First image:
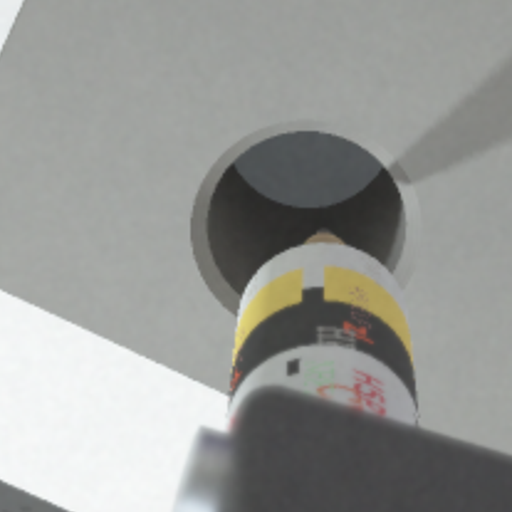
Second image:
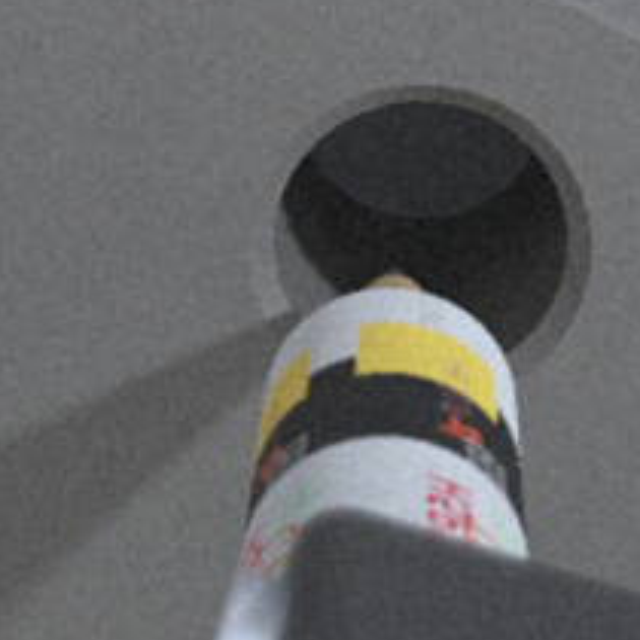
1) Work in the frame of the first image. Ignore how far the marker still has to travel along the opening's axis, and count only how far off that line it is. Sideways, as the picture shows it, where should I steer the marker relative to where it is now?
Further left
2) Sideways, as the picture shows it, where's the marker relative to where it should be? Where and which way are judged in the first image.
Too far right
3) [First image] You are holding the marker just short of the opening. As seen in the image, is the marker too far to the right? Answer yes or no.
Yes
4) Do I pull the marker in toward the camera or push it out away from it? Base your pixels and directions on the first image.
Push it out away from the camera, 0.9 mm.
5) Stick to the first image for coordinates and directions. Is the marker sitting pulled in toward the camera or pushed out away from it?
Pulled in toward the camera, 0.9 mm.
